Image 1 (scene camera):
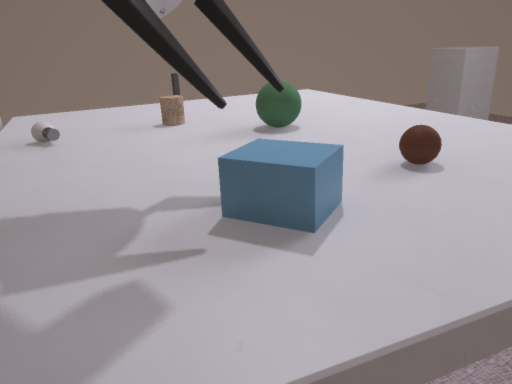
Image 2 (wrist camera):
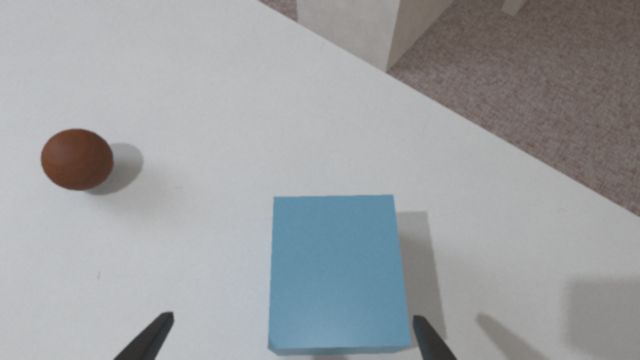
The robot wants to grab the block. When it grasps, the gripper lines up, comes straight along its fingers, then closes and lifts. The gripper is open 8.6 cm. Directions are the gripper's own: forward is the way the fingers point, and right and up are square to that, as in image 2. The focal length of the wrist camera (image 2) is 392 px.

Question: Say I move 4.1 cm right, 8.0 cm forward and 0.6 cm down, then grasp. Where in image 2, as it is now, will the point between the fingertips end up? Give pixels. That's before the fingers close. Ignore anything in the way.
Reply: (376, 238)

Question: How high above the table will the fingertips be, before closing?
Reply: 2.0 cm

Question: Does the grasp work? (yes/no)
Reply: no

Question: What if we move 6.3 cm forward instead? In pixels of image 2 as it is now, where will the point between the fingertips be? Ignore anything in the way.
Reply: (302, 240)

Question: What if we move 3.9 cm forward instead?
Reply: (299, 263)
